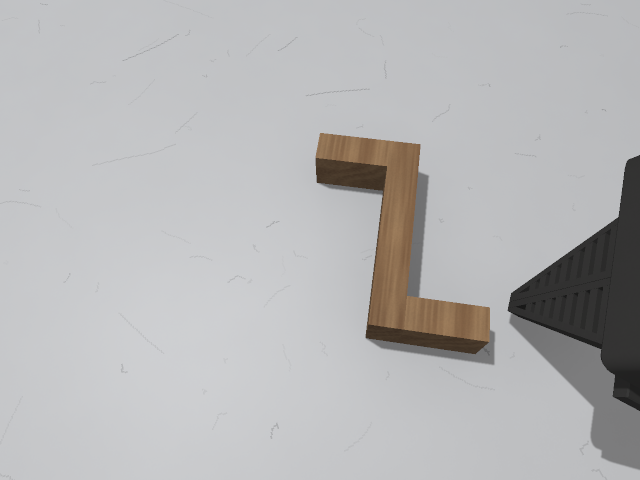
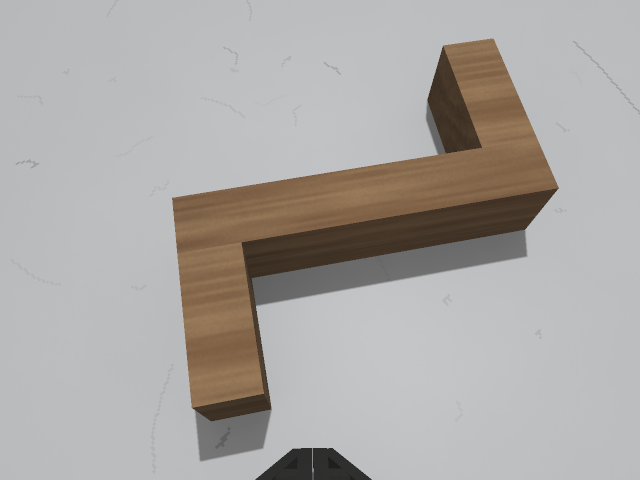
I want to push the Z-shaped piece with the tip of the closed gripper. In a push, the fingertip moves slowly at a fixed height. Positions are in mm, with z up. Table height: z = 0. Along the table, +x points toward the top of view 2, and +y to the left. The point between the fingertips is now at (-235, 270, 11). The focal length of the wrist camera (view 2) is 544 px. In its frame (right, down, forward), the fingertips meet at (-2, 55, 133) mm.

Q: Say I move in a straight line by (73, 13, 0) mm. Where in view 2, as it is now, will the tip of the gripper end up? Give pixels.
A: (271, 201)

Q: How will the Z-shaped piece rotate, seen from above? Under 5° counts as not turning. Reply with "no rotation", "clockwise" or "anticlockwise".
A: clockwise
